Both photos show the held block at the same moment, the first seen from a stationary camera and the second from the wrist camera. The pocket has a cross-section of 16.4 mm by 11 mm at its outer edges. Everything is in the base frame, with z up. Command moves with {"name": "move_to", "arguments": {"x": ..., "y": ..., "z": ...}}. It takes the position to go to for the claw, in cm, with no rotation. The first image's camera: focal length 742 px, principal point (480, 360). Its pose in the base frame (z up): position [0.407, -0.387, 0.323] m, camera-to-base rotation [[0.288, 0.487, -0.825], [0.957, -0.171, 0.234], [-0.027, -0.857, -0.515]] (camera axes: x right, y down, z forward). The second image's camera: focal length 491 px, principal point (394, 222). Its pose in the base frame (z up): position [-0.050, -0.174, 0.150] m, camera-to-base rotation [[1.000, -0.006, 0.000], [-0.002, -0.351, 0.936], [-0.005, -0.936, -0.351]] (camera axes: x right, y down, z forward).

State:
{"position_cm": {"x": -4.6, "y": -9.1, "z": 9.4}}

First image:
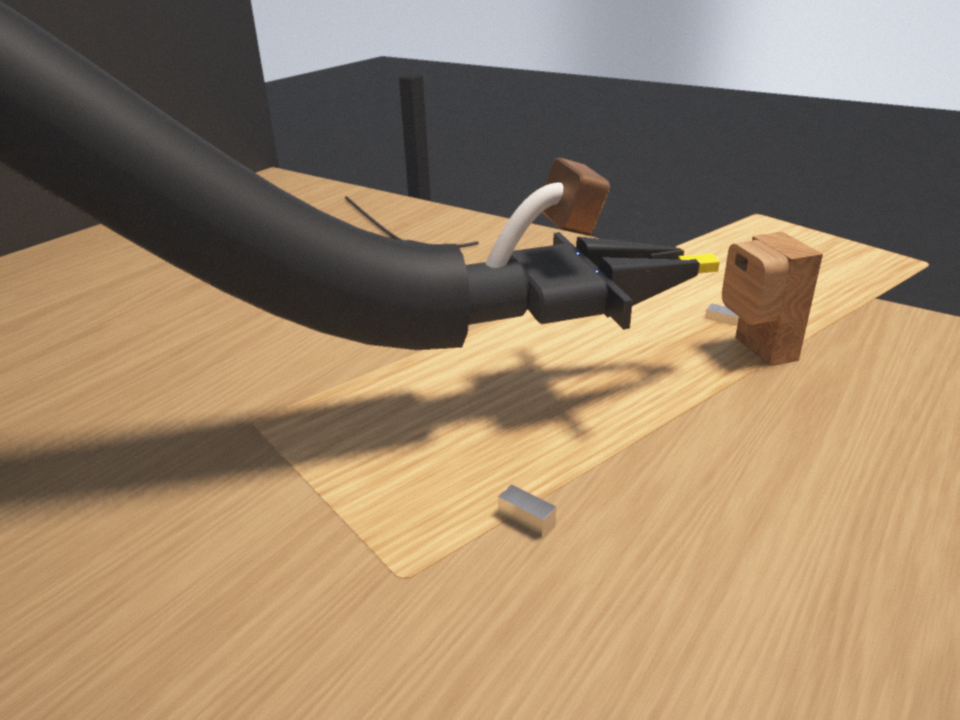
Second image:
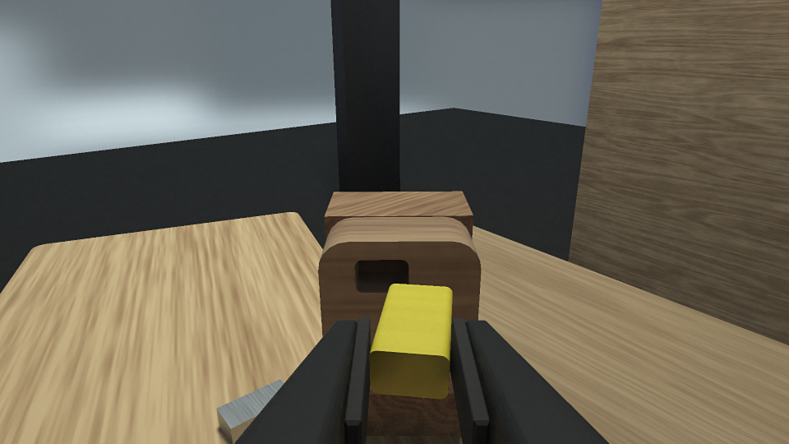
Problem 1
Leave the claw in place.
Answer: {"name": "move_to", "arguments": {"x": -4.6, "y": -9.1, "z": 9.4}}
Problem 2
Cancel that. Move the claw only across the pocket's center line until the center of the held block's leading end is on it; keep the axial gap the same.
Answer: {"name": "move_to", "arguments": {"x": -5.6, "y": -9.1, "z": 8.6}}
